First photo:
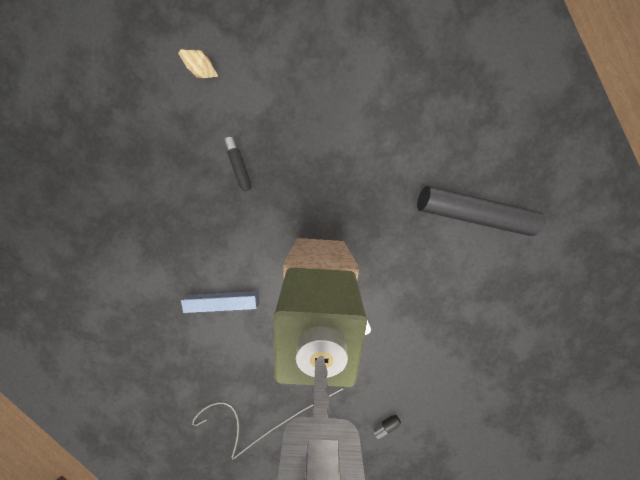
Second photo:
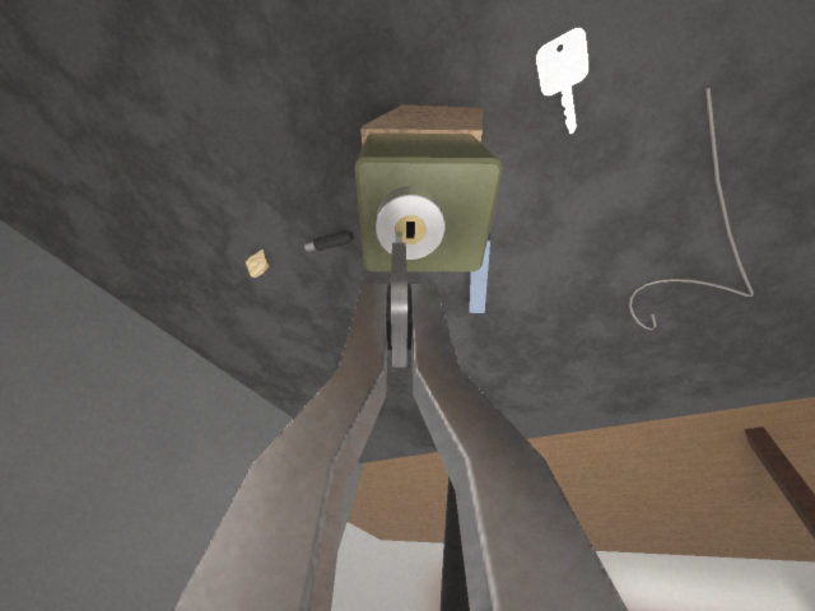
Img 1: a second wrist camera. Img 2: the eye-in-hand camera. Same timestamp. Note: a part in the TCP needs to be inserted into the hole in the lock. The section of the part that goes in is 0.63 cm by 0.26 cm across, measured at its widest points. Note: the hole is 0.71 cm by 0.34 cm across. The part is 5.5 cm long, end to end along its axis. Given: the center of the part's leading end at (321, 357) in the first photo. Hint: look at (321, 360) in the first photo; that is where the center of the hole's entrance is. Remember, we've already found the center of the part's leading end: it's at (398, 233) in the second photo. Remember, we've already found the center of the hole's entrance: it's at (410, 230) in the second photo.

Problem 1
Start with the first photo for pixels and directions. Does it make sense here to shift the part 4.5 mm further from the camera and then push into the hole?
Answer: Yes. It's already straight, so go ahead.
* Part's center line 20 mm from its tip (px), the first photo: (321, 399)
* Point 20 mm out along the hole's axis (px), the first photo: (321, 400)
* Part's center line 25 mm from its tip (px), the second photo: (399, 269)
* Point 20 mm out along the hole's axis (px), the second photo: (412, 257)
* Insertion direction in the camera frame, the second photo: [-0.02, -0.64, 0.77]
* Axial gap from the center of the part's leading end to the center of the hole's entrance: 2.2 mm
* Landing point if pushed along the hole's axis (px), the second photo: (398, 231)
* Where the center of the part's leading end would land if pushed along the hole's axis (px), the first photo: (321, 354)

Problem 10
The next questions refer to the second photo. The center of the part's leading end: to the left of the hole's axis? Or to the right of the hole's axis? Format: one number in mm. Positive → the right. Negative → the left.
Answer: -4.5

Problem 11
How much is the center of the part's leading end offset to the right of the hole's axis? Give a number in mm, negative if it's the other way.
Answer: -4.5
